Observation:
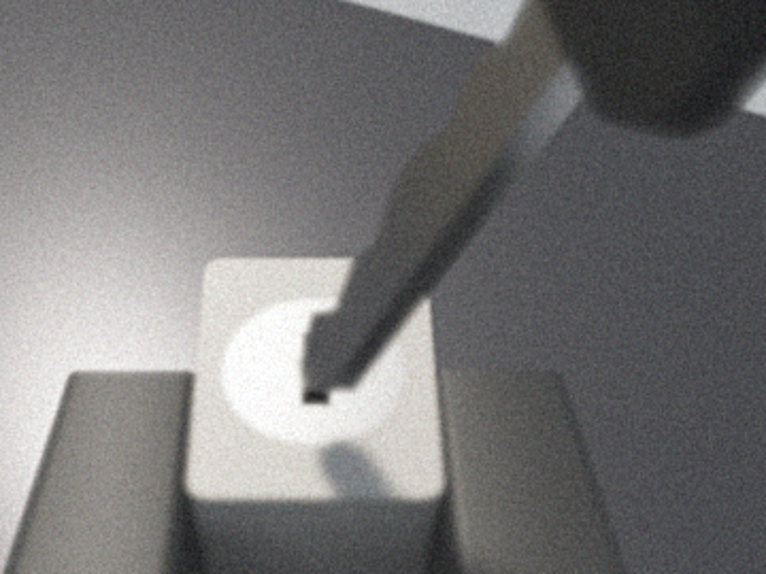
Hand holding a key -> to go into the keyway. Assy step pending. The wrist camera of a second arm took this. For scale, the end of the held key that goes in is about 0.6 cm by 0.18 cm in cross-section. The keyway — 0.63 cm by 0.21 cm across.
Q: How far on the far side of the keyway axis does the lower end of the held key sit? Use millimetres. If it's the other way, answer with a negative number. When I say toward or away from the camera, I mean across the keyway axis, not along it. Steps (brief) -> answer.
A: Tip at [311, 379], keyway at [315, 368]
Gap along the axis ≈ 3.6 mm
Pushed straight in, it lands at [311, 413]
Its miss has a component of 44.1 px towards the camera
Scale that way ≈ 12.23 px/mm
Offset = 44.1 / 12.23 = 3.6 mm
Answer: -3.6

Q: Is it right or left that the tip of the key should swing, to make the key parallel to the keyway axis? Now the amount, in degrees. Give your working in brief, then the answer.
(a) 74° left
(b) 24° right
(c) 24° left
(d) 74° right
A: Tip at [311, 379]
20 mm back along its center line: [472, 149]
If it were straight, that would be at [310, 124]
The difference has a component of 164.0 px right
At about 20.61 px/mm, that's 164.0 / 20.61 = 8.0 mm
Its rear end leans asin(8.0 / 20) = 24° that way, so its tip points left
Answer: b

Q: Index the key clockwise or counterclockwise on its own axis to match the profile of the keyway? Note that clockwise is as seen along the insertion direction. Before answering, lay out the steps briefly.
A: Across its tip, its midline runs from [298, 377] to [324, 380]
Matched to the keyway, that would run from [298, 375] to [325, 382]
So it's rolled about 11° counterclockwise
Answer: Clockwise

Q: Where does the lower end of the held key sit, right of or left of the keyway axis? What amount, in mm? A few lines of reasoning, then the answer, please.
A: Tip at [311, 379], keyway at [315, 368]
Gap along the axis ≈ 3.6 mm
Pushed straight in, it lands at [311, 413]
Its miss has a component of 3.6 px left
Scale that way ≈ 15.32 px/mm
Offset = 3.6 / 15.32 = 0.2 mm
Answer: 0.2 mm left
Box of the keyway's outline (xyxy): [299, 332, 331, 407]
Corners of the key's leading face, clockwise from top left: [296, 366], [322, 368], [327, 392], [300, 390]
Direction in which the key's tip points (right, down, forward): [-0.40, 0.56, 0.73]
